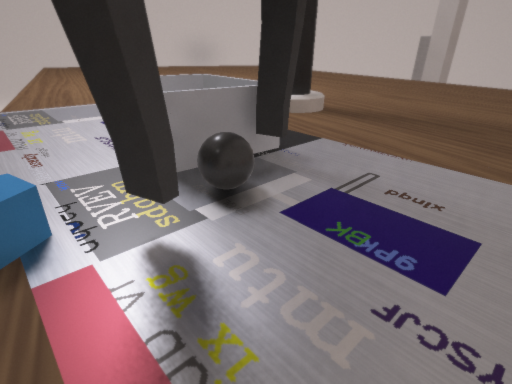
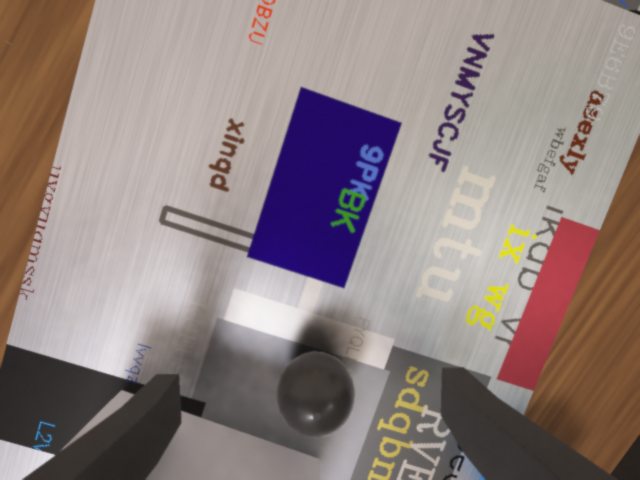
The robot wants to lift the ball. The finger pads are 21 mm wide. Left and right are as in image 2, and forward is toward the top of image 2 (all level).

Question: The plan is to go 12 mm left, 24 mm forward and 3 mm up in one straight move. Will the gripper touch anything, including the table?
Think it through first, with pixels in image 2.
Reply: Path of the gripper's tip: (312, 395) to (281, 343)
Height above the table: 19 mm to 22 mm
Nothing is in the way.
Answer: No.
